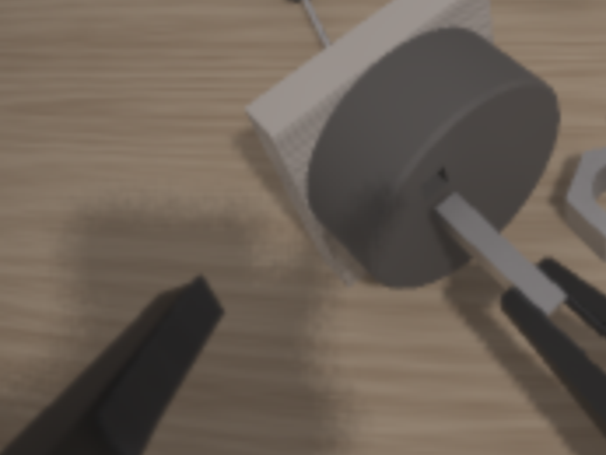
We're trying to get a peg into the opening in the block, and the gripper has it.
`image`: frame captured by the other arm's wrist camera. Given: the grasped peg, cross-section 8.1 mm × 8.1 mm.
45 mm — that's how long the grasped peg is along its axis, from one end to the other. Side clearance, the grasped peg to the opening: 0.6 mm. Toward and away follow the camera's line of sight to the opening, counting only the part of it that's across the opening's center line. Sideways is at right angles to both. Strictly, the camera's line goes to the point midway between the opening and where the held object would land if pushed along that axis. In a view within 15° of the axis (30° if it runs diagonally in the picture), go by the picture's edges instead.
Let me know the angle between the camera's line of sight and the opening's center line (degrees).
62 deg
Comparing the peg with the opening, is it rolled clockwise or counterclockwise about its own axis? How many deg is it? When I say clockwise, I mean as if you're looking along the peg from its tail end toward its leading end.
Unclear from this view: probably between 31 deg clockwise and 28 deg counterclockwise. A closer look or another angle would help.
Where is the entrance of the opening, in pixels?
(434, 184)
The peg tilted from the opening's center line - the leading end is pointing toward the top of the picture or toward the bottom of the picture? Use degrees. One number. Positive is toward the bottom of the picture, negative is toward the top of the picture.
-3
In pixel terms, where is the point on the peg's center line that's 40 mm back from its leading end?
(543, 299)
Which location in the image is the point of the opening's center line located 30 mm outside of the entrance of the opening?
(508, 248)
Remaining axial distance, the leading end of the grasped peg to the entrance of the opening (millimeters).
3.9 mm
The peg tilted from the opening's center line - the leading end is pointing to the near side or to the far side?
near side
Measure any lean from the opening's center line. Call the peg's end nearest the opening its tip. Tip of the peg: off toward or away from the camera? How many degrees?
Toward, 9°
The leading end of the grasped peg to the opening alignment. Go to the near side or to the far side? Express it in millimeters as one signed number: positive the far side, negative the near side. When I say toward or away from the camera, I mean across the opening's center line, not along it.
-6.4
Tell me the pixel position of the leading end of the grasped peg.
(444, 206)
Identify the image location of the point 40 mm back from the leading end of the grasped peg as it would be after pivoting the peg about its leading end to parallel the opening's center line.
(543, 291)
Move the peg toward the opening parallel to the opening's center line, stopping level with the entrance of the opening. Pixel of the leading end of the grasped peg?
(435, 198)
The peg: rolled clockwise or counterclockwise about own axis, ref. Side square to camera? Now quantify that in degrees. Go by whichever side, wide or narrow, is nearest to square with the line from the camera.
Unclear from this view: probably between 48 deg clockwise and 11 deg counterclockwise. A closer look or another angle would help.
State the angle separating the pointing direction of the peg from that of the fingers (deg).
3 deg
